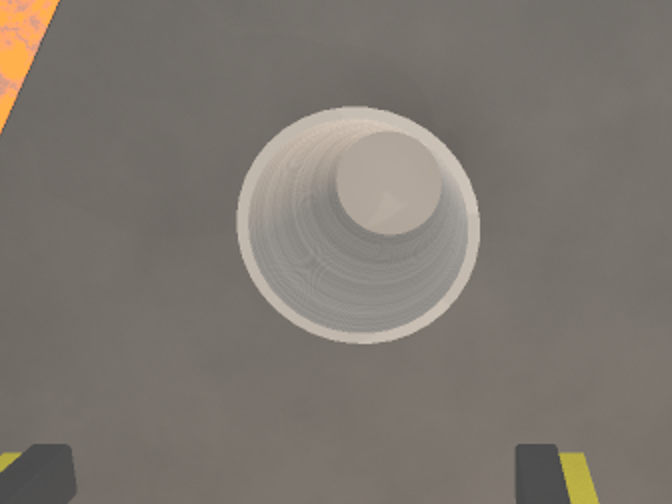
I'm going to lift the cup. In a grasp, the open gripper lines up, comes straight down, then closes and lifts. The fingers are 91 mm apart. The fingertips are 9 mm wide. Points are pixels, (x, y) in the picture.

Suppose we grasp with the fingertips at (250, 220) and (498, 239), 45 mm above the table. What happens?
It's held firmly, and lifts cleanly.
